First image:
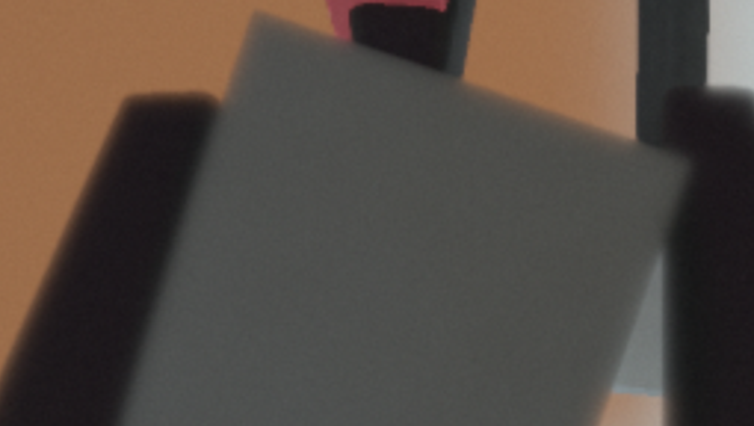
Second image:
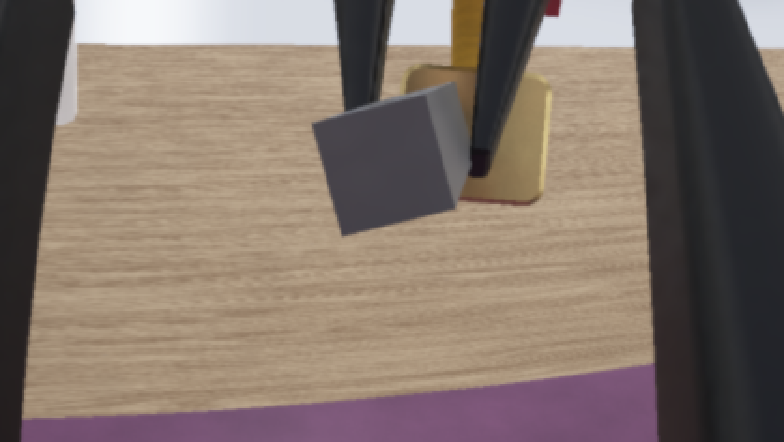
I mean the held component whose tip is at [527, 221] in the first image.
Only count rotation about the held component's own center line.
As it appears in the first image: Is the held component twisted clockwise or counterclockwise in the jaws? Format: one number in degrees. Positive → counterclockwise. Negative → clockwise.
-19.5
